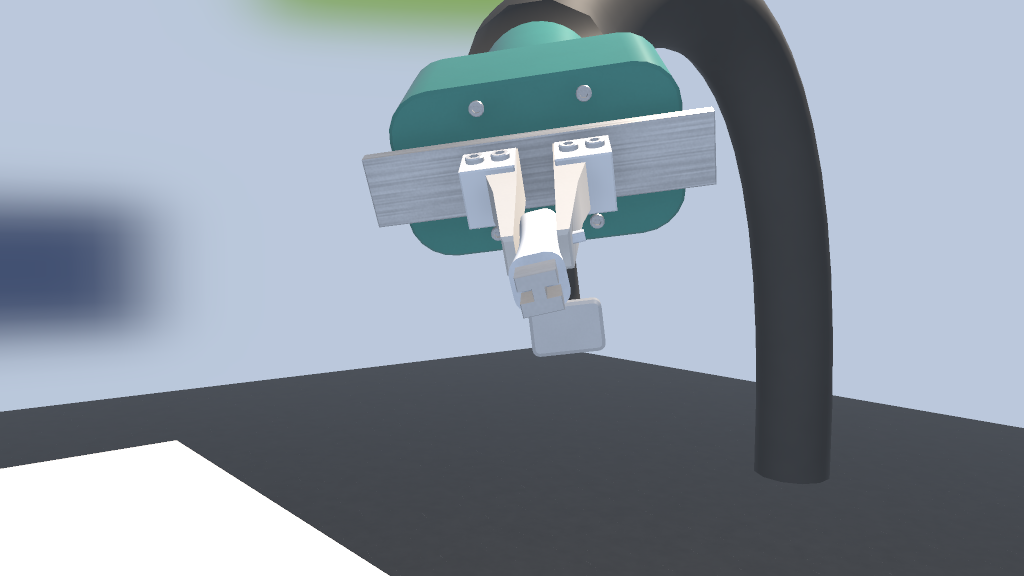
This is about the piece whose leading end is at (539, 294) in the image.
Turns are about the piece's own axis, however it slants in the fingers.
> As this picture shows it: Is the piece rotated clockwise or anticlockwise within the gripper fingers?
Anticlockwise
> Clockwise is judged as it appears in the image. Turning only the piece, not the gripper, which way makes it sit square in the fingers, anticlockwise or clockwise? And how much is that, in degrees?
Clockwise, 6°
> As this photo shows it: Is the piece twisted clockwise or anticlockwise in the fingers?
Anticlockwise
